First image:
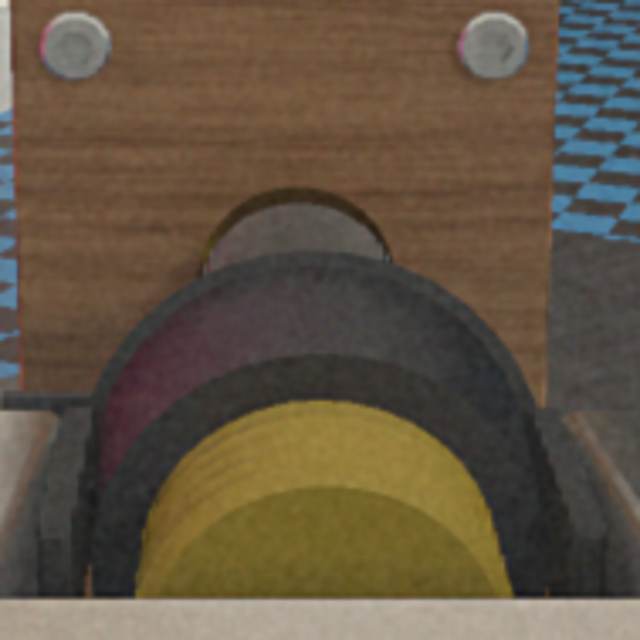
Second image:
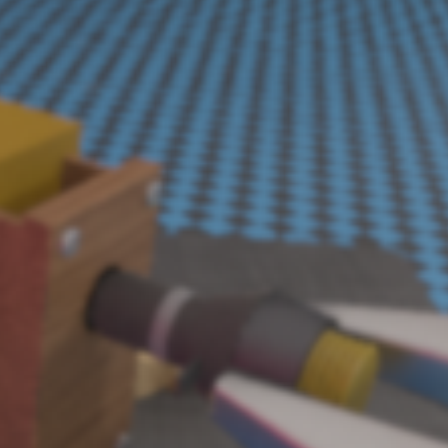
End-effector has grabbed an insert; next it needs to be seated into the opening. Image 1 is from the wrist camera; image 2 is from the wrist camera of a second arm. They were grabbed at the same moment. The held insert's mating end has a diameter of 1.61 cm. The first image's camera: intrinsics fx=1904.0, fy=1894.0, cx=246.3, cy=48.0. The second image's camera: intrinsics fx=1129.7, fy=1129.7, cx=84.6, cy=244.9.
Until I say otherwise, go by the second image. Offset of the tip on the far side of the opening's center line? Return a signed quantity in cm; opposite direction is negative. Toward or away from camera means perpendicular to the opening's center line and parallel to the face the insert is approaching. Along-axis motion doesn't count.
0.00
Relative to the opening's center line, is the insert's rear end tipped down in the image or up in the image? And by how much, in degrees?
0.0 degrees
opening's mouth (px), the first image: (296,281)
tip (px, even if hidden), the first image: (297,285)
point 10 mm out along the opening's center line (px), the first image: (300,323)
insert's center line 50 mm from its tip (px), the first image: (319,574)
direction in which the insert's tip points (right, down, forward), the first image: [0.00, -0.21, 0.98]
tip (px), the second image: (107,300)
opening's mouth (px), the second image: (103,298)
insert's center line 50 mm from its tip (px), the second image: (318,380)
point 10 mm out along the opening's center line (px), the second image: (142,313)
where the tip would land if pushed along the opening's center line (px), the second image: (103,298)
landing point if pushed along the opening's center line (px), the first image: (296,281)
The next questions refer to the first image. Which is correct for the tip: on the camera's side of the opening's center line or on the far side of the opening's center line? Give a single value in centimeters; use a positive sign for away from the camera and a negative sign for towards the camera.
0.00
